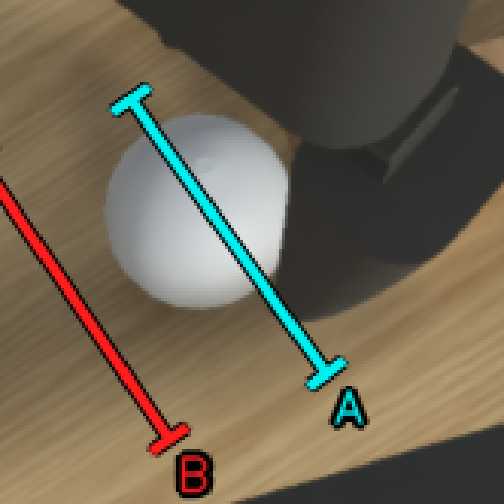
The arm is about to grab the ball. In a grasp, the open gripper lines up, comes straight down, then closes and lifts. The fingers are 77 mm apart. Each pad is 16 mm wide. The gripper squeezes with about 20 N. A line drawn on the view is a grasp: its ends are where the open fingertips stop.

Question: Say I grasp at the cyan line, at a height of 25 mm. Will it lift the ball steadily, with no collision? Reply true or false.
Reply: true
